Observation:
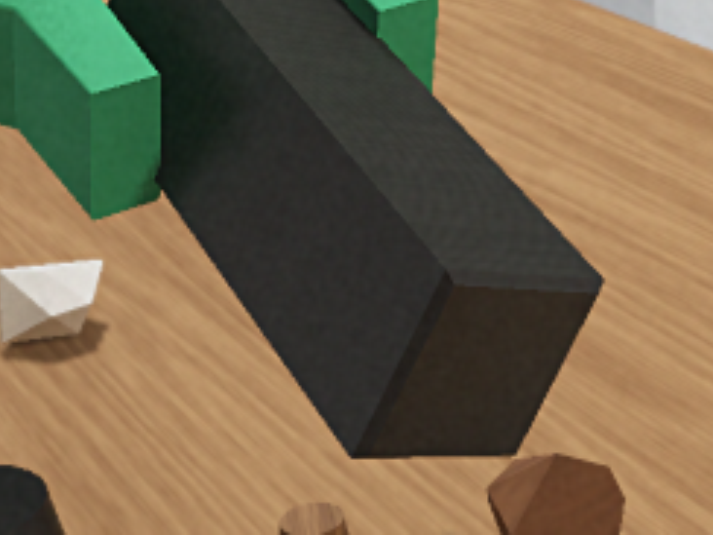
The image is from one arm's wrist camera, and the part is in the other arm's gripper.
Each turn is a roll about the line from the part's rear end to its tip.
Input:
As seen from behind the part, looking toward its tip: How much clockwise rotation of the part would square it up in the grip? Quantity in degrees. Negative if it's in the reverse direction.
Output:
+25
